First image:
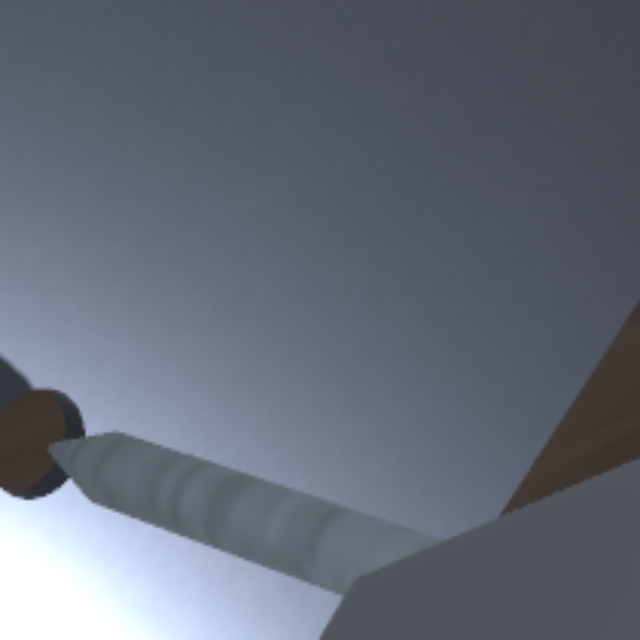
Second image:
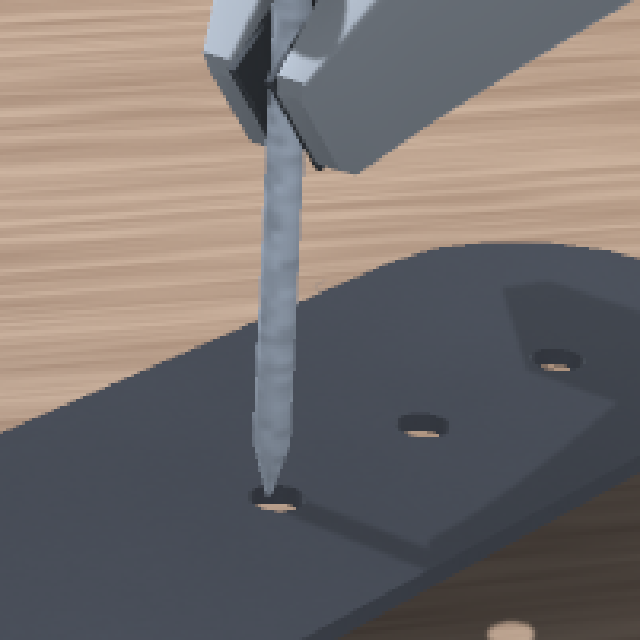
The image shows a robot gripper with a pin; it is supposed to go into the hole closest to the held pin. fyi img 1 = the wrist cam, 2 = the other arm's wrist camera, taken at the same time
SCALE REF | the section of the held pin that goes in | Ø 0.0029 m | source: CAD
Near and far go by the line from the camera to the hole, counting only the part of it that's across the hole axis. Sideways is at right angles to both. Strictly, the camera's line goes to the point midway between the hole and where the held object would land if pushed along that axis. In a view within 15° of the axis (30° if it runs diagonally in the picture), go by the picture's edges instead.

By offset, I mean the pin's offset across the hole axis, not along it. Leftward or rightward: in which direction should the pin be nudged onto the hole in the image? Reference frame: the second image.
Rightward
